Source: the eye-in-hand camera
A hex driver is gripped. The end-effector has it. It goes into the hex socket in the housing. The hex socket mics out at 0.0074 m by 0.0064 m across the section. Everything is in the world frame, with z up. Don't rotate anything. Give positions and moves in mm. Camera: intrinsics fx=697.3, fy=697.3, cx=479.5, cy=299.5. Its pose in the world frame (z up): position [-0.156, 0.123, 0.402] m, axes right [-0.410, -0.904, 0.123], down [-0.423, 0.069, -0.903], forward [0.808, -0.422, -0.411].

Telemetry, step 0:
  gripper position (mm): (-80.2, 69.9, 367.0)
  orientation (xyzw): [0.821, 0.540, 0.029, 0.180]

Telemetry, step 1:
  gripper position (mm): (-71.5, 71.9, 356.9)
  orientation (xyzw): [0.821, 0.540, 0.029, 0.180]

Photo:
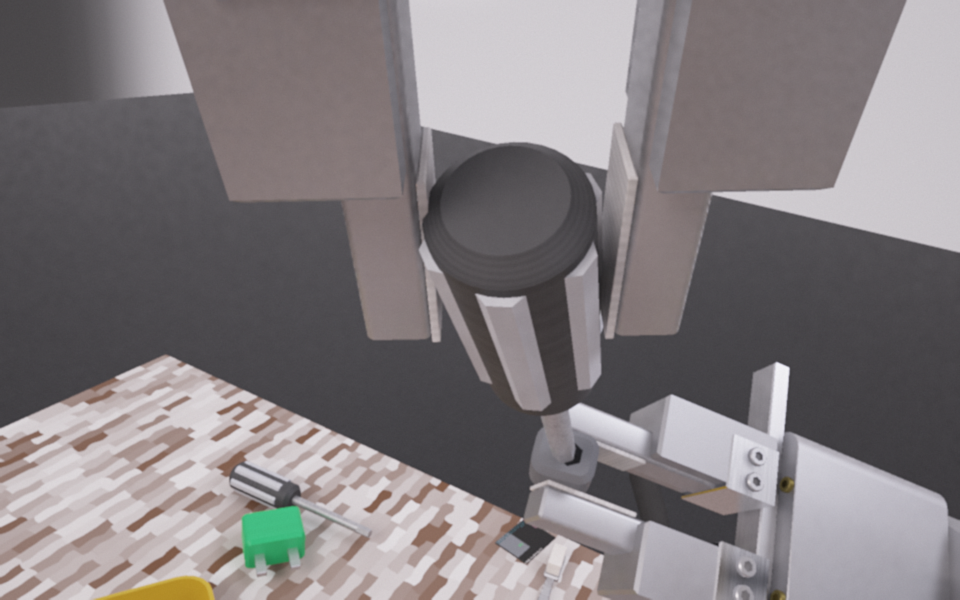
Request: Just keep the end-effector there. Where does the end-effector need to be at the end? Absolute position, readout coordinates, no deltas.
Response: (-71.5, 71.9, 356.9)

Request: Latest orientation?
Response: [0.821, 0.540, 0.029, 0.180]

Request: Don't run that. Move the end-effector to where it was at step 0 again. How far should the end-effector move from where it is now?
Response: (-8.7, -2.0, 10.1)
